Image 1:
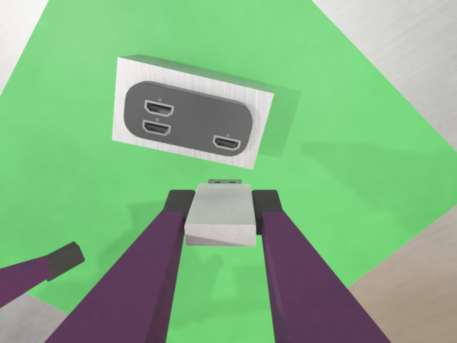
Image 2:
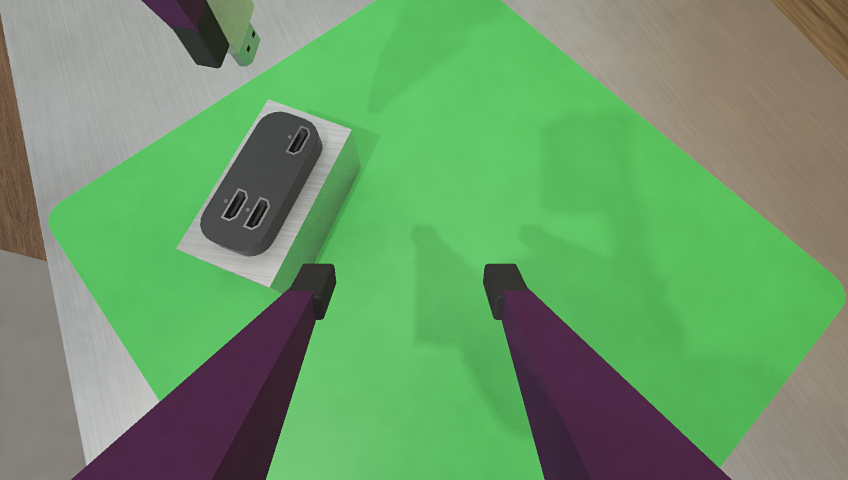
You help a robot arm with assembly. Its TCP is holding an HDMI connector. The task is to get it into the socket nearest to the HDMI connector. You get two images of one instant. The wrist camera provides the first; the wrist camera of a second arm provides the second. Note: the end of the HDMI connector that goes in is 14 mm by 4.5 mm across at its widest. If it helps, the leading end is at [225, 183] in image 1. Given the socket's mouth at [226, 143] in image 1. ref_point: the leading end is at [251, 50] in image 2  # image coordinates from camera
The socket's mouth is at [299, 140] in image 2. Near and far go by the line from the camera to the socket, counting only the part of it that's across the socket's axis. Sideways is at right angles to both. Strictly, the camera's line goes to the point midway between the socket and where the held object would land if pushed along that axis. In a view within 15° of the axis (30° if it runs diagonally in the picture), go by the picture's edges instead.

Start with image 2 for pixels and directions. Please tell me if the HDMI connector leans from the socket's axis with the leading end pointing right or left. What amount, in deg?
right, 5°
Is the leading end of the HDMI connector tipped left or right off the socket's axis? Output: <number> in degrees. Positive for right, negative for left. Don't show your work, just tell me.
5
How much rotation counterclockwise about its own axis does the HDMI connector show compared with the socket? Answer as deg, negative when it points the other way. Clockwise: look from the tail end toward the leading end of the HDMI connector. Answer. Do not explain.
13
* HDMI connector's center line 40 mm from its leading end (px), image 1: [220, 230]
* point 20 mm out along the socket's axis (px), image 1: [225, 155]
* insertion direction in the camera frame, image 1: [0.00, -0.40, 0.92]
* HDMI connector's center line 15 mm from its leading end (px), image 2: [226, 13]
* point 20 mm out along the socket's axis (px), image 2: [286, 116]
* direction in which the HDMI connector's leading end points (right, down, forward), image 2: [0.08, 0.29, 0.95]
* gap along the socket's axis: 57.2 mm
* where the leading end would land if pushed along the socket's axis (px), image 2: [297, 140]
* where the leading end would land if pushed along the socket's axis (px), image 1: [226, 142]
